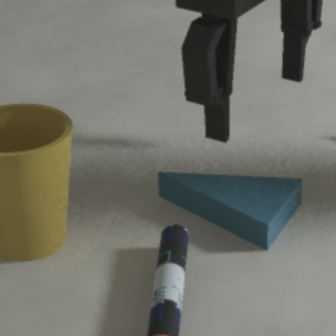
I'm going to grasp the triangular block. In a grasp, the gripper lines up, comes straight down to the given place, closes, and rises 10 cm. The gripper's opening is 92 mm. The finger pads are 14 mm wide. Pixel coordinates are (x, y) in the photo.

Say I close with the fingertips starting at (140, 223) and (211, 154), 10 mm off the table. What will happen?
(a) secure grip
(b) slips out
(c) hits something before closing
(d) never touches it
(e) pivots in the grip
a
